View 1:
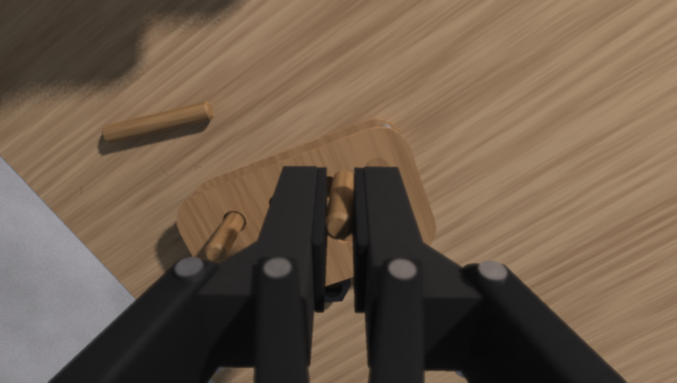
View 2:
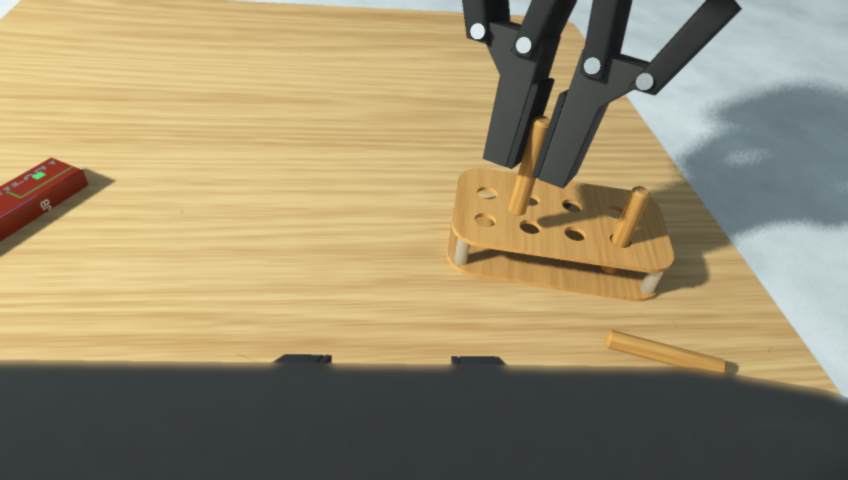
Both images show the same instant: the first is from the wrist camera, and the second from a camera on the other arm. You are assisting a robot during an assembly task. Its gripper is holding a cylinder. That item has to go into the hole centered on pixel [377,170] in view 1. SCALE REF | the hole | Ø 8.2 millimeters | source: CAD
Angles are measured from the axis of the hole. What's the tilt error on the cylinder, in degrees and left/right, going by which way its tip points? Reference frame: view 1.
2° right
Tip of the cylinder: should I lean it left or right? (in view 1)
Left.
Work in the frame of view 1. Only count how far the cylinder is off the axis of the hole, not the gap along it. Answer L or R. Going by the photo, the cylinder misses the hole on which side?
L
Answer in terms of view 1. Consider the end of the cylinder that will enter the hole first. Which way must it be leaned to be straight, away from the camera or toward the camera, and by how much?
Toward the camera, 2°
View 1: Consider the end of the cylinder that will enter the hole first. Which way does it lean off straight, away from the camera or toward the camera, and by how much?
Away from the camera, 2°
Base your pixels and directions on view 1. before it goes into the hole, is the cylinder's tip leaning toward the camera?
no
